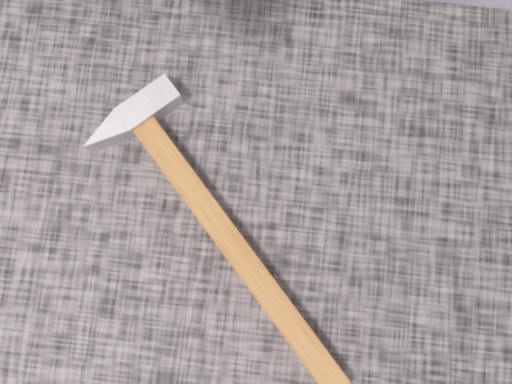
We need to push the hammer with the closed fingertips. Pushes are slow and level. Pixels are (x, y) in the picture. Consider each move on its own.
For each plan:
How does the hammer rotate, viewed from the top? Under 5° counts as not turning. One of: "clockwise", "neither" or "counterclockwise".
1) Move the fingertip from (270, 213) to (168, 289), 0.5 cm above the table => clockwise
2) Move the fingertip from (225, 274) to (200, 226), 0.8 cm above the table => neither
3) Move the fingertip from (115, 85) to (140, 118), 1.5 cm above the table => neither
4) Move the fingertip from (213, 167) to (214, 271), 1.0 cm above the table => clockwise
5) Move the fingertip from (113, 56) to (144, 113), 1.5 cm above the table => neither
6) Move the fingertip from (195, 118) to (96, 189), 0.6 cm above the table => clockwise
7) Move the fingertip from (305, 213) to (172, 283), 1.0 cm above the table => clockwise
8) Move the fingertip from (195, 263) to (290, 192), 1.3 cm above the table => counterclockwise
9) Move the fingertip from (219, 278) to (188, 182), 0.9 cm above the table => counterclockwise
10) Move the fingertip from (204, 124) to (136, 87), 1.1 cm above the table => counterclockwise
